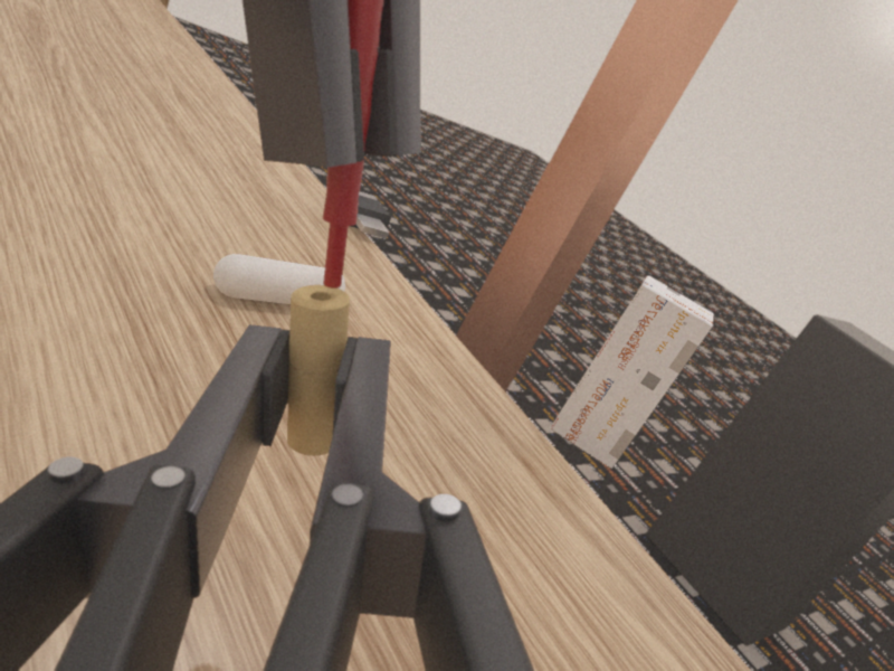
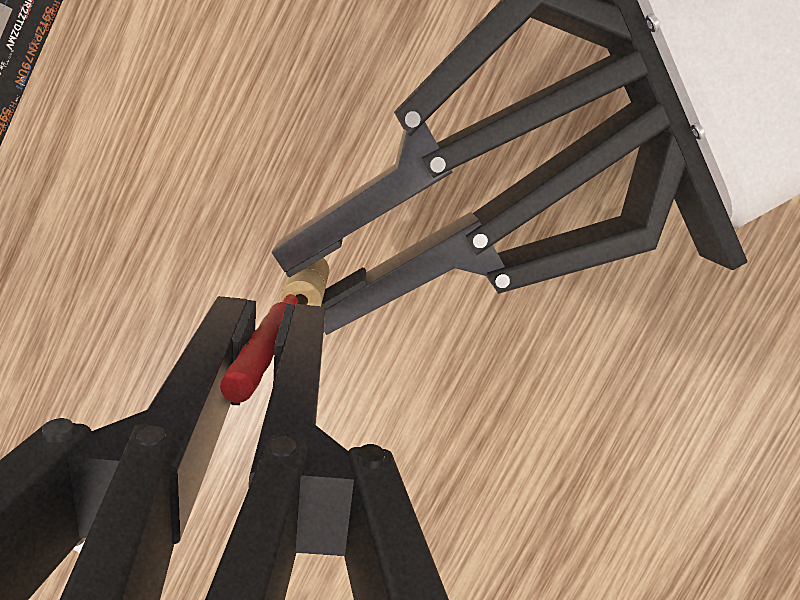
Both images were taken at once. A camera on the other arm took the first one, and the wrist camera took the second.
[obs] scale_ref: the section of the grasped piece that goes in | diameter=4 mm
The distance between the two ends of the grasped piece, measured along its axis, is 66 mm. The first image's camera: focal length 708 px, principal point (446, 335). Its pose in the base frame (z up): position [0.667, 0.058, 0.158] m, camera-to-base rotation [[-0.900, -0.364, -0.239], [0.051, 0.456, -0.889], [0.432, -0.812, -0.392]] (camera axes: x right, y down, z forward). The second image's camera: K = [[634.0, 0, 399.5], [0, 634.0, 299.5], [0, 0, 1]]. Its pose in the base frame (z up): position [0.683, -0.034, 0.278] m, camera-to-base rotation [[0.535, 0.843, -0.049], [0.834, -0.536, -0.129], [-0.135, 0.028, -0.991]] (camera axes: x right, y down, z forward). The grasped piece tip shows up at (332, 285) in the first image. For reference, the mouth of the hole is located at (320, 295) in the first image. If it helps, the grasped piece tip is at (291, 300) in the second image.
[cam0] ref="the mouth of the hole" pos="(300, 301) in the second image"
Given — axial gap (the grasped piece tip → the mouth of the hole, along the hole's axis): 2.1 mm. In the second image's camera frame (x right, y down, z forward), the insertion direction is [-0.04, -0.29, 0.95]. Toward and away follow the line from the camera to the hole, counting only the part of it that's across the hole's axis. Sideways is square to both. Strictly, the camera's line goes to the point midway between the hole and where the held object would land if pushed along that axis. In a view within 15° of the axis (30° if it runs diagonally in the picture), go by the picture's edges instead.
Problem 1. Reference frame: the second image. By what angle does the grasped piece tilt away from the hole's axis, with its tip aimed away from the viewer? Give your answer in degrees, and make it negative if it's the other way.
1
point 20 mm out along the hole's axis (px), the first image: (325, 206)
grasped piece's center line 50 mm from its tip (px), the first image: (359, 40)
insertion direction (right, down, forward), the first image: [-0.12, 0.89, 0.45]
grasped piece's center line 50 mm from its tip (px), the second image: (254, 359)
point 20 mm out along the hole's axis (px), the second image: (292, 323)
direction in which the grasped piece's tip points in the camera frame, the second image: [0.00, -0.26, 0.96]
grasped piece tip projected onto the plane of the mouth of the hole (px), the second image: (291, 298)
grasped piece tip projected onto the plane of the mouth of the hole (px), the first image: (331, 293)

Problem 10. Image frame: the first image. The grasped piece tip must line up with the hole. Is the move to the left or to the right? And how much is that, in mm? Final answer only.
left, 2.3 mm

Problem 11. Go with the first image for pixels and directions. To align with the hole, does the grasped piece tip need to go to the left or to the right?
left

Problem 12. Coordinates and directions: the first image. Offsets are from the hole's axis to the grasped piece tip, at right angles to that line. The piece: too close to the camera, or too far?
Too far
